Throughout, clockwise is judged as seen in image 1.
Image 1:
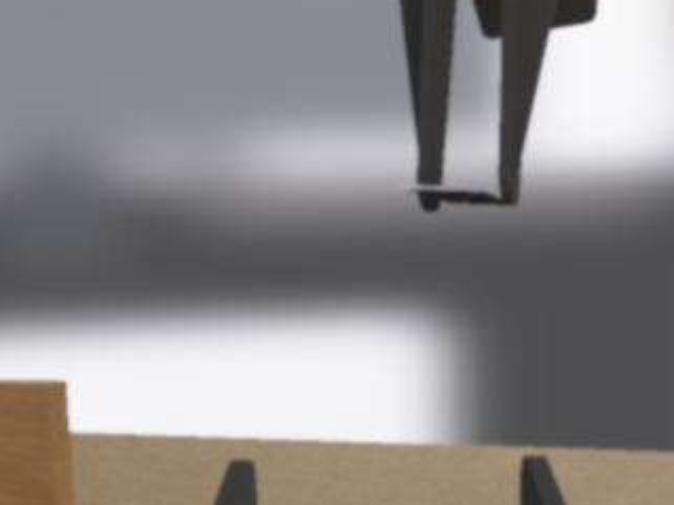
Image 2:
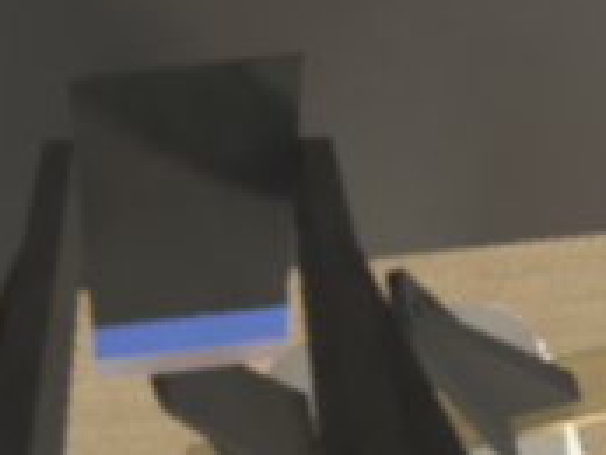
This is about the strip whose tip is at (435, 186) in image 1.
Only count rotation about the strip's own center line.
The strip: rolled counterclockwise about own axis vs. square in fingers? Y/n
no
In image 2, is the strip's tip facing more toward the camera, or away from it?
away
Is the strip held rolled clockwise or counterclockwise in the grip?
clockwise
